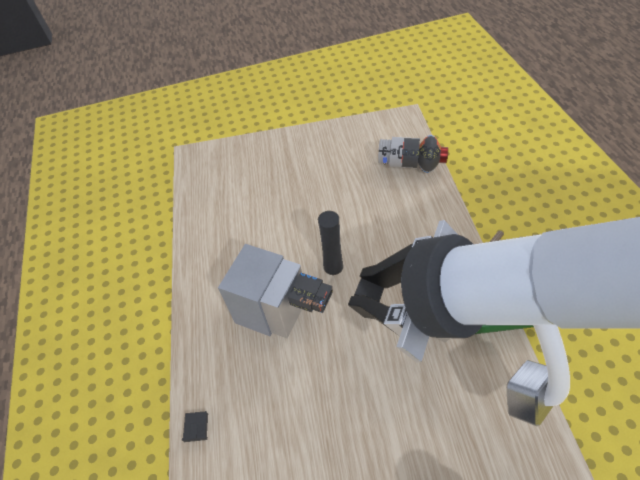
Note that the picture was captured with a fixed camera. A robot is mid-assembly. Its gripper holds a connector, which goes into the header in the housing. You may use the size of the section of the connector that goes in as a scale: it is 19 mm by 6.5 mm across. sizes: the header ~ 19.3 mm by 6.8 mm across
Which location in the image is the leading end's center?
(356, 287)
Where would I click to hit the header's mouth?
(327, 299)
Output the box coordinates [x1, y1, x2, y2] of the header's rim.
[323, 288, 332, 310]
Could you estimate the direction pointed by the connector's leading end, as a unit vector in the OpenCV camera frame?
[-0.92, -0.39, 0.07]
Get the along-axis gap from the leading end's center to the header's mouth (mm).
21 mm
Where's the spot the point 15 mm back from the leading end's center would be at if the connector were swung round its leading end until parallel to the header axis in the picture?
(372, 292)
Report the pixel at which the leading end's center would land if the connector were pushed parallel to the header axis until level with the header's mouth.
(335, 280)
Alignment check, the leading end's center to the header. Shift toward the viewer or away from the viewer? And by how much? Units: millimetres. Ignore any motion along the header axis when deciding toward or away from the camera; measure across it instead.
Hard to tell from this view: somewhere between 9 mm toward and 7 mm away. I'd look again from closer, or from another side.
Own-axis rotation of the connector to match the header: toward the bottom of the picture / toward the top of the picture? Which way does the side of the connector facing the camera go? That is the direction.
Down
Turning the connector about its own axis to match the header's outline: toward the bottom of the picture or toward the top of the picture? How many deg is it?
Down, 10 deg
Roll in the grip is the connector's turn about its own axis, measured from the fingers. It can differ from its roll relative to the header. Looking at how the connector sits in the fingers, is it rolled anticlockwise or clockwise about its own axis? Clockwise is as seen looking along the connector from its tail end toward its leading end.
Clockwise
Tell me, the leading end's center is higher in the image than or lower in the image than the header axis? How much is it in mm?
Higher, 18 mm
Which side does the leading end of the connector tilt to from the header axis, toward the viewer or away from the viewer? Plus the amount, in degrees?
Toward, 13 deg
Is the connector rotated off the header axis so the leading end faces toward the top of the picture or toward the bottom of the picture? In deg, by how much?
Up, 5 deg
